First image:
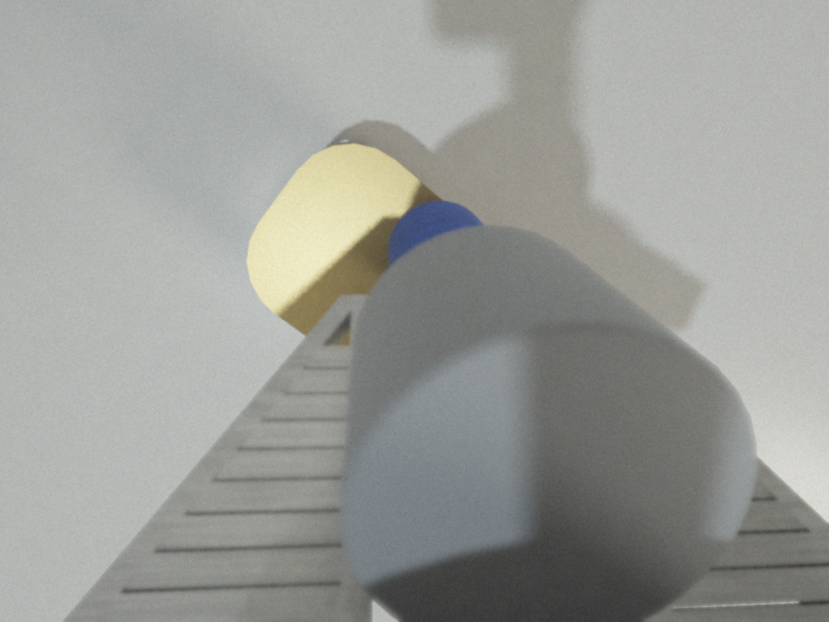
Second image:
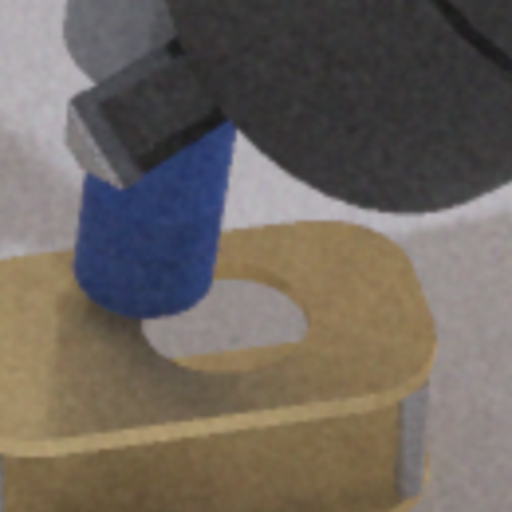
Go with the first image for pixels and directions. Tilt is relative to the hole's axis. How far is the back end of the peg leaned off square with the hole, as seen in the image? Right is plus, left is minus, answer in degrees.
2°
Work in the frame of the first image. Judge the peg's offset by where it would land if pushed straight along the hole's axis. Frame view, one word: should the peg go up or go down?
down
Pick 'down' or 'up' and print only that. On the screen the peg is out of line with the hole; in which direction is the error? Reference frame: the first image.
up
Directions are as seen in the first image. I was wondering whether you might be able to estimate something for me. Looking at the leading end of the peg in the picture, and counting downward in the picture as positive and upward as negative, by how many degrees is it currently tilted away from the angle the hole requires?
-7°
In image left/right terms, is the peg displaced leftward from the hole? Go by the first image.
Yes
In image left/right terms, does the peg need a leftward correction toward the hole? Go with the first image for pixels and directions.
No
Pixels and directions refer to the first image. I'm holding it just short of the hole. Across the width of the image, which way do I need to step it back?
To the right.
